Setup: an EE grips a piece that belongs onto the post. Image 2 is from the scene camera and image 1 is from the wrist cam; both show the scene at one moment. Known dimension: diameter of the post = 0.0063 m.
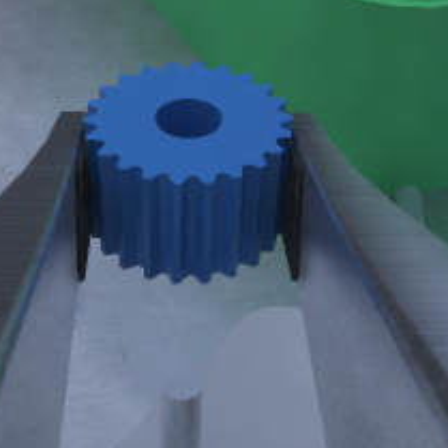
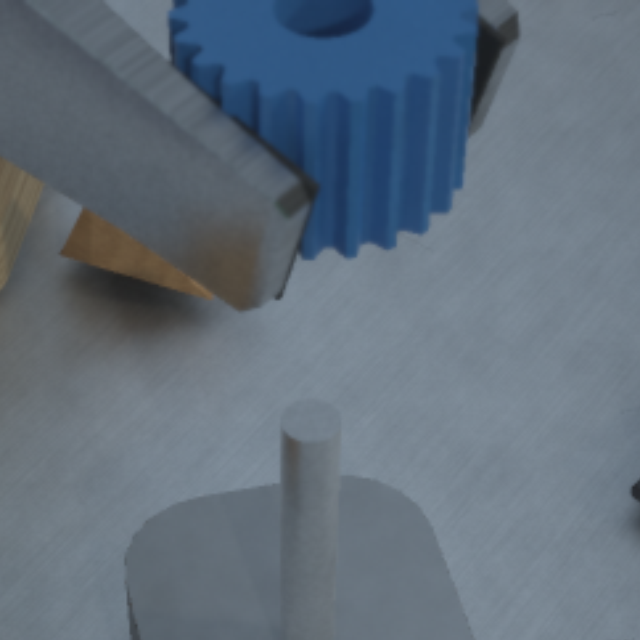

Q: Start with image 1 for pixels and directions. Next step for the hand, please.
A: It's lined up and straight, so push it straight on.
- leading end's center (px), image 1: (186,215)
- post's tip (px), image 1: (181,383)
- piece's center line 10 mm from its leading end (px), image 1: (187,156)
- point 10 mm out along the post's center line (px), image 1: (182,337)
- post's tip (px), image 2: (311,420)
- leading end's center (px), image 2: (320,165)
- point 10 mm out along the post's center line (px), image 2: (312,347)
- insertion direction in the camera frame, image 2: [0.01, 0.63, 0.77]
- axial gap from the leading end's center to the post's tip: 32 mm
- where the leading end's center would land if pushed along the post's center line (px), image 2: (314,424)
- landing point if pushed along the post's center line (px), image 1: (183,380)
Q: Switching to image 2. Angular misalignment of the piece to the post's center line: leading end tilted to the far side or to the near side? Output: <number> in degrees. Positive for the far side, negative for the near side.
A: 0
